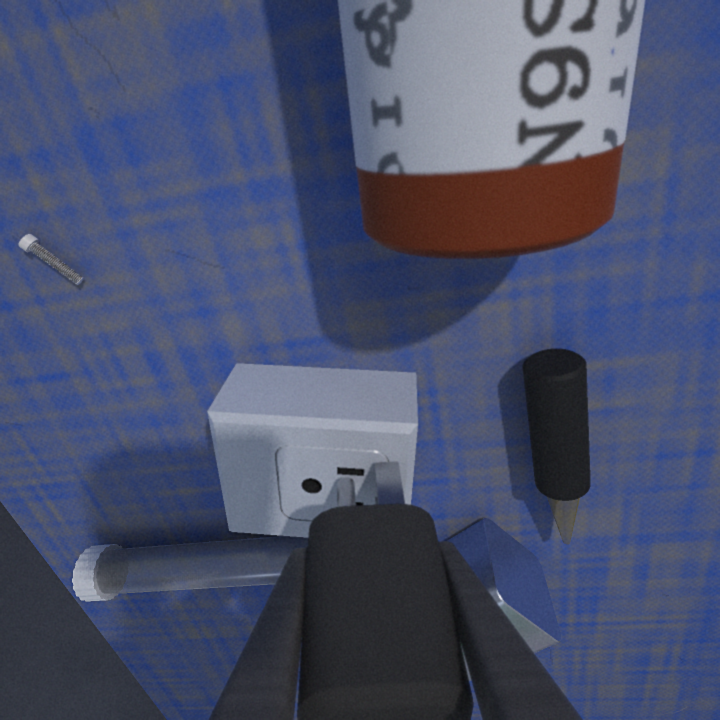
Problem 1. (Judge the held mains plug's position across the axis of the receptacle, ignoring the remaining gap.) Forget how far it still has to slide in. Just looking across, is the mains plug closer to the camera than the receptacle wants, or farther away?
closer
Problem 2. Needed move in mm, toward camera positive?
-5.2 mm
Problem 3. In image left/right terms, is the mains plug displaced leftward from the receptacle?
No
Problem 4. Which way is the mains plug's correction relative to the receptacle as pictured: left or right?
Left
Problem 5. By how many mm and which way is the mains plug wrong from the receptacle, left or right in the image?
9.4 mm right
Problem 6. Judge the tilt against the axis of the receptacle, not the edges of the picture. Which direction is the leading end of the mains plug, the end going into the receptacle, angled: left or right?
left
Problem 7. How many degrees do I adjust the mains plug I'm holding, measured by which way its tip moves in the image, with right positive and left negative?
7°
